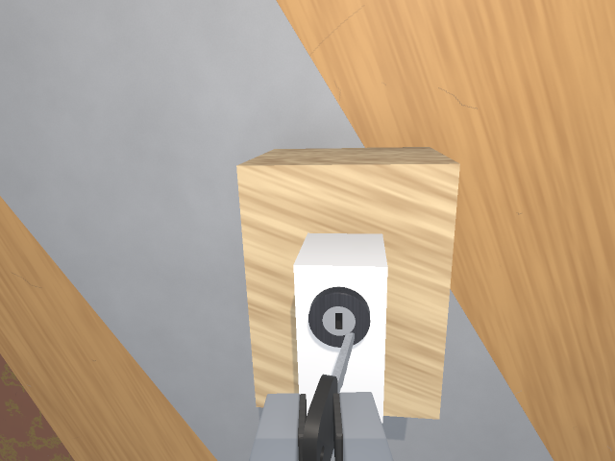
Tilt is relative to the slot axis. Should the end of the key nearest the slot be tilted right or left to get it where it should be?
left
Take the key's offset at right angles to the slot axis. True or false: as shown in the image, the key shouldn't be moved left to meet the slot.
False
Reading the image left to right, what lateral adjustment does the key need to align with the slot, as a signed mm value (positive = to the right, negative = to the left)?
-4.9 mm
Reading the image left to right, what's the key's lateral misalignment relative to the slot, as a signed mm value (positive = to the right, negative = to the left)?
+4.9 mm
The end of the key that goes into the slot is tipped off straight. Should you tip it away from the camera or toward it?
away
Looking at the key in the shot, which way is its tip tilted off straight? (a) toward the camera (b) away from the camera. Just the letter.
a
